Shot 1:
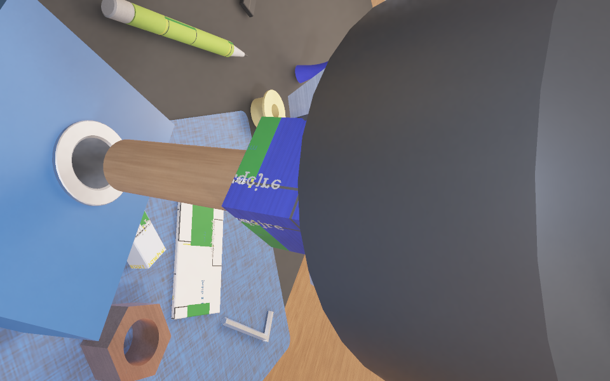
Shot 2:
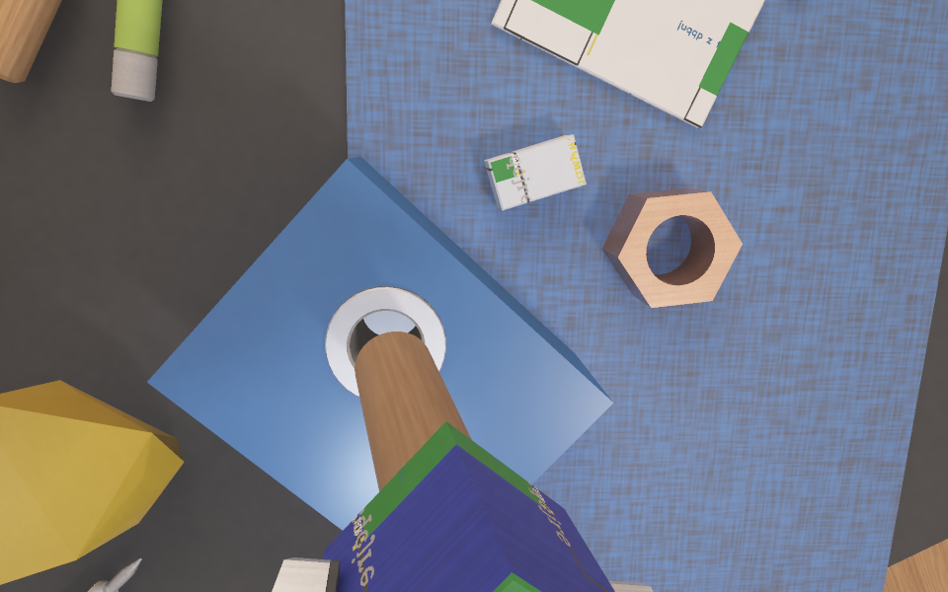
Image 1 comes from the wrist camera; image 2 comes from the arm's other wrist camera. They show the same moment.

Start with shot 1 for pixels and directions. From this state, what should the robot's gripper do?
Swing the held object's rear end 10° up in the image and 6° away from the camera, pivoting on its leading end. Shift the held object 2.8 mm up in the image. Then guide it straight in.

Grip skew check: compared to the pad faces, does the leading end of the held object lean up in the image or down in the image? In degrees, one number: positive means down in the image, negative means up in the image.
-10

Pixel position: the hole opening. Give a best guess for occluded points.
(96, 163)

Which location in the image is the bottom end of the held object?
(127, 165)

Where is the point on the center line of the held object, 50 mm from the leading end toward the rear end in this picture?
(223, 179)

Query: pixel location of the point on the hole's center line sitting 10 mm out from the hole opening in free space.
(113, 160)

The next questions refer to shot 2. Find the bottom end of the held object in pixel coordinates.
(393, 367)

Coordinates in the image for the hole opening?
(386, 346)

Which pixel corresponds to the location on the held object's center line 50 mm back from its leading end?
(429, 472)

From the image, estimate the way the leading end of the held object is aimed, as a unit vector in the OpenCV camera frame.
[-0.25, -0.32, 0.91]

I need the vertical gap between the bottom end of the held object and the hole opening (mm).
17.1 mm

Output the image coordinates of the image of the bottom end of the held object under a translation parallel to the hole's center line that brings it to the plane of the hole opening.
(395, 348)

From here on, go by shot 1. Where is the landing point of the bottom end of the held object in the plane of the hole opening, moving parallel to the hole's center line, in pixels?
(97, 169)
